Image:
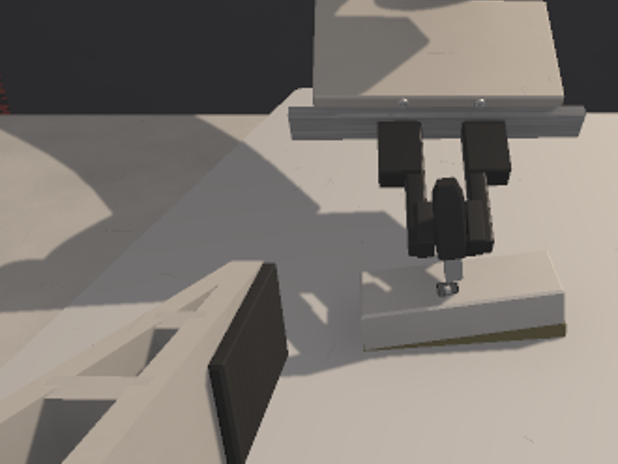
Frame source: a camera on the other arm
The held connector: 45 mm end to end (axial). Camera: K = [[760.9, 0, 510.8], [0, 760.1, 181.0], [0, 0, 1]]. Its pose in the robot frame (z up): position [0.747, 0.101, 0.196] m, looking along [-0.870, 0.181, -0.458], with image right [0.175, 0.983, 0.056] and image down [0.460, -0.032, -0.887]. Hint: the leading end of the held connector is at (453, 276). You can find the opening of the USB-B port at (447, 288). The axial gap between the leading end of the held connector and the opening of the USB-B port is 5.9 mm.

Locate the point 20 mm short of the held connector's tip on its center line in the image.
(450, 236)

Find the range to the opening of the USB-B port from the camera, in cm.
32.6 cm

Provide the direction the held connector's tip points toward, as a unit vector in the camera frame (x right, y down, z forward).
[0.03, 0.88, 0.47]

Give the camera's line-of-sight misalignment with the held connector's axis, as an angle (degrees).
55°

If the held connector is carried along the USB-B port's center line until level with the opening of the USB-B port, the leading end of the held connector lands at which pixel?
(454, 288)

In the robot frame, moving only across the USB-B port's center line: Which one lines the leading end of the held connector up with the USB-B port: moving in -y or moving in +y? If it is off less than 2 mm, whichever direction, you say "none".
-y

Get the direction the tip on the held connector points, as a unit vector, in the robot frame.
[0.00, 0.08, -1.00]

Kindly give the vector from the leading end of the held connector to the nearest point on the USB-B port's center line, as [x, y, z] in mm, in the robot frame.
[-0.2, -2.9, -0.2]

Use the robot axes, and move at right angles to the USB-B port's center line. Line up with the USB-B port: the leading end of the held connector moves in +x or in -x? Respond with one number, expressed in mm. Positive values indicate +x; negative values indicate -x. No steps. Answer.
-0.2

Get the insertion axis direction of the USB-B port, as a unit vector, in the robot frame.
[0.00, 0.08, -1.00]

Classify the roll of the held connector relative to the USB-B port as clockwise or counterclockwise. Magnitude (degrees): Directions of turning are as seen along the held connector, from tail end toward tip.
Hard to tell from this view: probably between 28° clockwise and 12° counterclockwise. I'd look again from closer, or from another side.

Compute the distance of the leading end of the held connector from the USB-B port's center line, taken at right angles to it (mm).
2.9 mm
